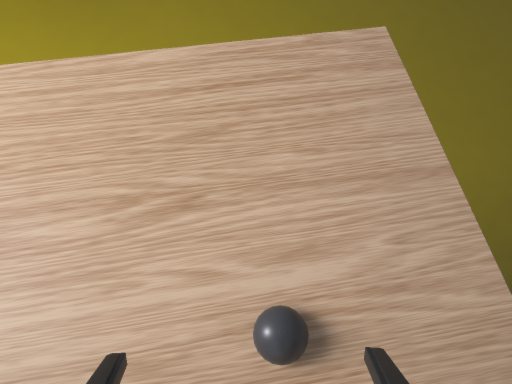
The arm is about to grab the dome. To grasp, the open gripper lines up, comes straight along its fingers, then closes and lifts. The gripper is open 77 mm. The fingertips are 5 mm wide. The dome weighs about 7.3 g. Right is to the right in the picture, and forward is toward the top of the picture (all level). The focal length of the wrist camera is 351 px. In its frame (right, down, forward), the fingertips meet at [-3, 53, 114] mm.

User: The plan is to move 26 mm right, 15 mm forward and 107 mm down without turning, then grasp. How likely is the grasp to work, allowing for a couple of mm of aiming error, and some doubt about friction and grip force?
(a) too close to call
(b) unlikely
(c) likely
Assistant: a

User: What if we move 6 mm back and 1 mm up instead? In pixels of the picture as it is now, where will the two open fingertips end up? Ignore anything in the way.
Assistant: [123, 378] and [367, 373]
